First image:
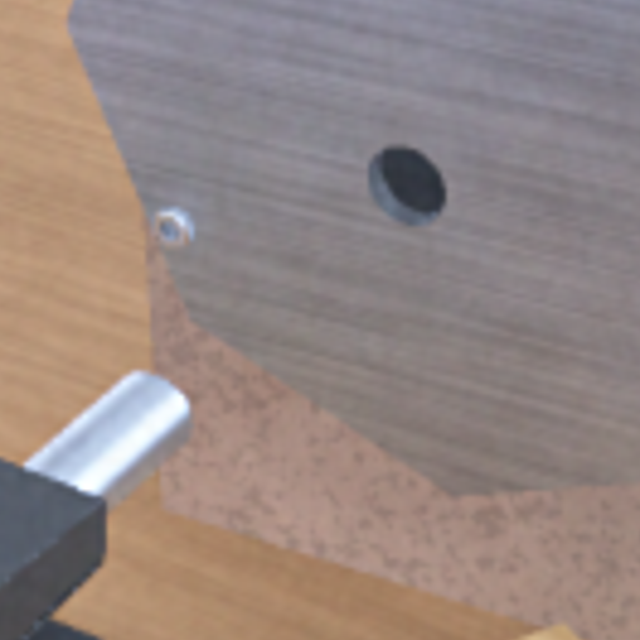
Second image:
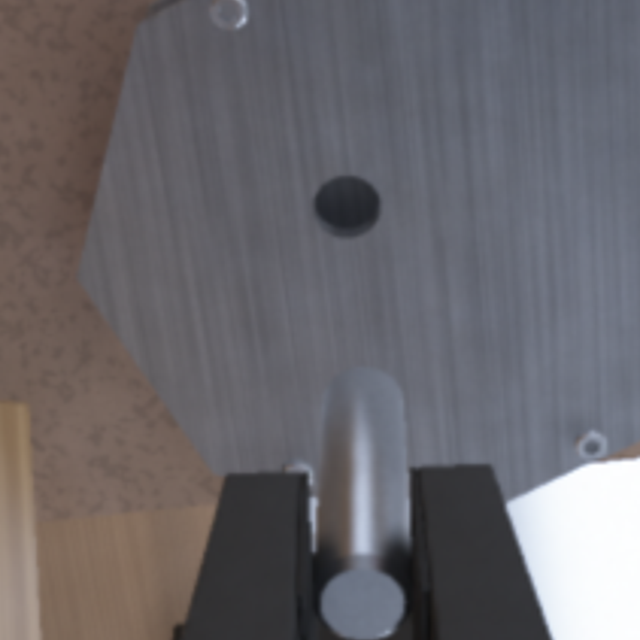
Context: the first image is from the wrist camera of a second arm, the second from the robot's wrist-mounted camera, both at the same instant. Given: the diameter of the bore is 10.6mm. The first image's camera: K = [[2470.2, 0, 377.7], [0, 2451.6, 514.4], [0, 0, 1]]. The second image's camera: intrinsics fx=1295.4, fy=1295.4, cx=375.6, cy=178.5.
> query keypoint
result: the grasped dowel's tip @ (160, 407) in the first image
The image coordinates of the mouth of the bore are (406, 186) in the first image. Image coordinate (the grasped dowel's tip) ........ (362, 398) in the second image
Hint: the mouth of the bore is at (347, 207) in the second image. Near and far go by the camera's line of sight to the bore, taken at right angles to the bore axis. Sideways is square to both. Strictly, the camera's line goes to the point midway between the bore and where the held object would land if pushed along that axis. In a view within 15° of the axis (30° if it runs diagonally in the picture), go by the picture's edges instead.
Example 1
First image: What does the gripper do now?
Tilt the grasped dowel's tail end 2 degrees toward the viewer, pivoting on its tip. Shift the grasped dowel 1.1 mm away from the viewer. Then push it straight in.
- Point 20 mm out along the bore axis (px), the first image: (326, 259)
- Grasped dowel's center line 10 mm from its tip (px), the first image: (104, 456)
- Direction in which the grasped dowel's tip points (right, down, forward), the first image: [0.49, -0.52, 0.70]
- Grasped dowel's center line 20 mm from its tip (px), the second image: (362, 497)
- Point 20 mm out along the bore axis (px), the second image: (348, 261)
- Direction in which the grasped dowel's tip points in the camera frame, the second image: [-0.01, -0.33, 0.94]
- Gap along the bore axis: 56.6 mm
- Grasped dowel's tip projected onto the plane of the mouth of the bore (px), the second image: (354, 208)
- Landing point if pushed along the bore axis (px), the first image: (409, 178)

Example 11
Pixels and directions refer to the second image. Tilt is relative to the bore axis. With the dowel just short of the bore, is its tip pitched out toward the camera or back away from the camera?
Back away from the camera

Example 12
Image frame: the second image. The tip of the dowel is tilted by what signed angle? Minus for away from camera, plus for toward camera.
-2°
